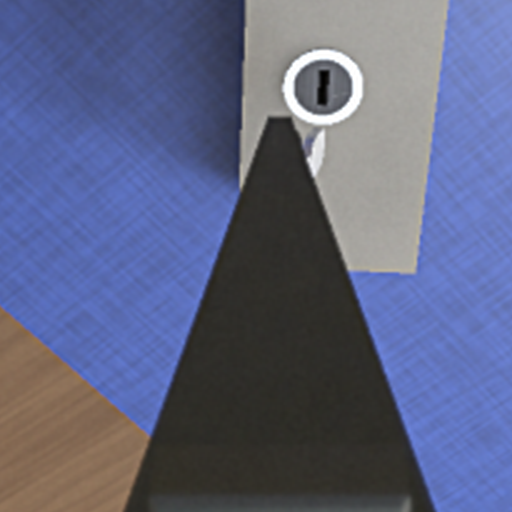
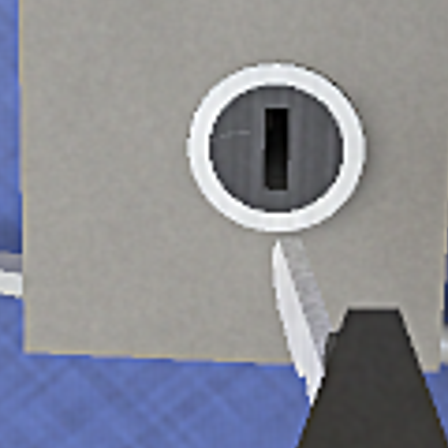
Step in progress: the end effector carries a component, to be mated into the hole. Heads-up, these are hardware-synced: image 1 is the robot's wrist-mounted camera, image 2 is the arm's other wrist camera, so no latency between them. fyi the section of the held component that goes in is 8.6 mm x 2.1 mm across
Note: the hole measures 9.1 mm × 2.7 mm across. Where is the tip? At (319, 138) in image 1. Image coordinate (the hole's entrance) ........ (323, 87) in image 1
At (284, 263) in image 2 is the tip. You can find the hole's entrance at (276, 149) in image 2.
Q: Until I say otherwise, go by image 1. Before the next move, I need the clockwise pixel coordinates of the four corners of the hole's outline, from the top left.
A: (319, 69), (330, 69), (327, 105), (316, 105)
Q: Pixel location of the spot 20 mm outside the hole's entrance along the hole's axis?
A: (326, 120)
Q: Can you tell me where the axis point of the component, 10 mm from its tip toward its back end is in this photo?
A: (312, 152)
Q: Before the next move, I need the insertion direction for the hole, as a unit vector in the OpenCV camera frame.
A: [0.00, -0.47, 0.88]
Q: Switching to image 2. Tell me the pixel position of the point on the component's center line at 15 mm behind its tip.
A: (310, 339)
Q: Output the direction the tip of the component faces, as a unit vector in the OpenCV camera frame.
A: [-0.19, -0.55, 0.81]
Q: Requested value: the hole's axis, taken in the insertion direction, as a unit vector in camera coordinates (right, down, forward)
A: [0.00, -0.47, 0.88]
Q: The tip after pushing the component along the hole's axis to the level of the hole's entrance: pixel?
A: (293, 154)
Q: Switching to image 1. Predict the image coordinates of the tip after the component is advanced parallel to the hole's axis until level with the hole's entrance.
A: (315, 85)
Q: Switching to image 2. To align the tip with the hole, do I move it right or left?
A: Left
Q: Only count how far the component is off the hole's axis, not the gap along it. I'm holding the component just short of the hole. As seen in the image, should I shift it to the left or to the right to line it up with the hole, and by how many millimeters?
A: To the left, 1.9 mm
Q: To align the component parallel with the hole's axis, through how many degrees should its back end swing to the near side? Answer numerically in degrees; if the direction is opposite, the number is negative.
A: 5.2
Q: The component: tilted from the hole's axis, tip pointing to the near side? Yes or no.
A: Yes
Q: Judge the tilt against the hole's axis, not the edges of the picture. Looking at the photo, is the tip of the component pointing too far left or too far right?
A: It's pointing too far left.
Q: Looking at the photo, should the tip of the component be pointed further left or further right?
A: It should be pointed further right.
